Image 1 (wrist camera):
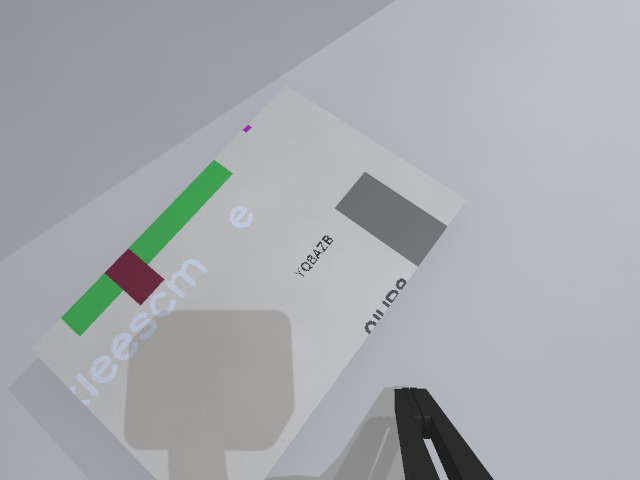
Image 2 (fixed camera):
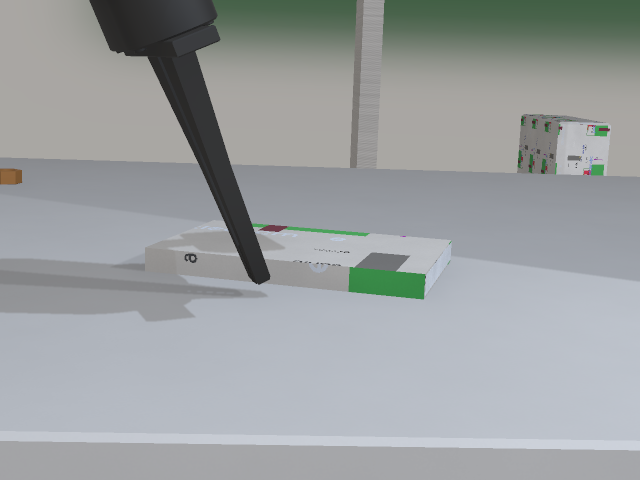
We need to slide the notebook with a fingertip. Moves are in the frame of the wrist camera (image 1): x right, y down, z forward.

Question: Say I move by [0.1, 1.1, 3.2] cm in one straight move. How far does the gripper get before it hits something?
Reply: About 0.6 cm

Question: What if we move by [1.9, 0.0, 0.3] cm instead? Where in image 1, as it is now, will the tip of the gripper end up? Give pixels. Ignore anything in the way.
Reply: [463, 392]
